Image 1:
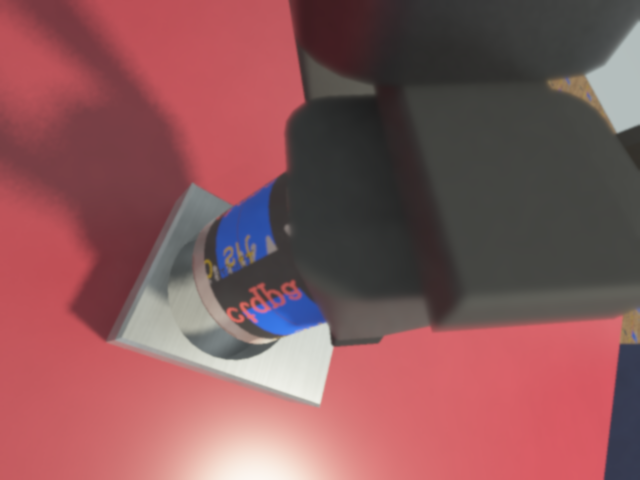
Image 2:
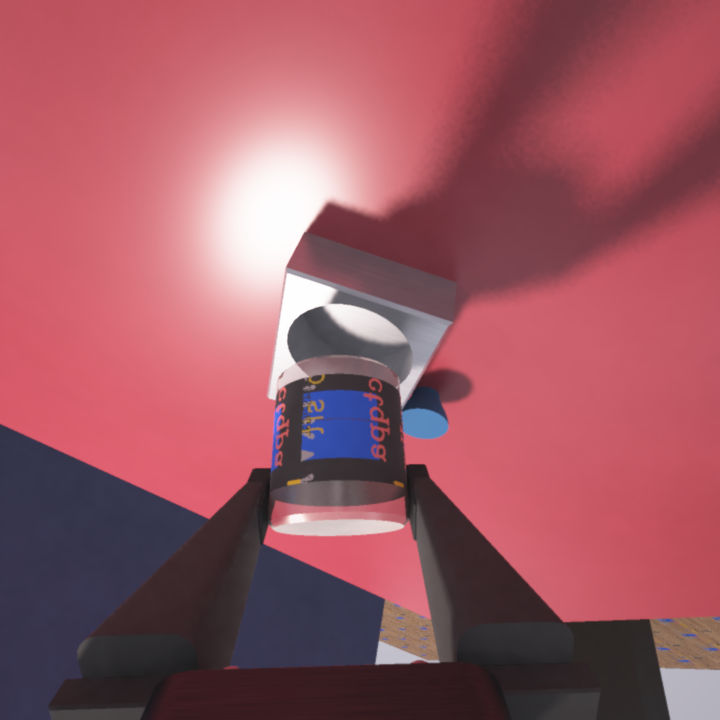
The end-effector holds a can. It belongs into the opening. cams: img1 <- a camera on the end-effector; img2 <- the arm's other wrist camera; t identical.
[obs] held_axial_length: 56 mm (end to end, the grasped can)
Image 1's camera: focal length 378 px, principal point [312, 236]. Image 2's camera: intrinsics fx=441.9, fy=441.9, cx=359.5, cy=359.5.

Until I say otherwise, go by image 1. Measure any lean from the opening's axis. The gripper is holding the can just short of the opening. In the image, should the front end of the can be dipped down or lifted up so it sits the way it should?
up

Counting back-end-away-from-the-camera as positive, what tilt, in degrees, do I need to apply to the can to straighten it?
-19 degrees

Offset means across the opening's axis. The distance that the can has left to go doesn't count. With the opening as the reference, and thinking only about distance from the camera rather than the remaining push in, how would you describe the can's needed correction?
Further from the camera

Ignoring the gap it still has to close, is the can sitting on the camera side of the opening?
Yes

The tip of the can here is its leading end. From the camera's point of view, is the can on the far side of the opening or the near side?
The near side

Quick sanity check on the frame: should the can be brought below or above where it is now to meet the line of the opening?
Below

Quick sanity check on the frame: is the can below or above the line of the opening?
Above
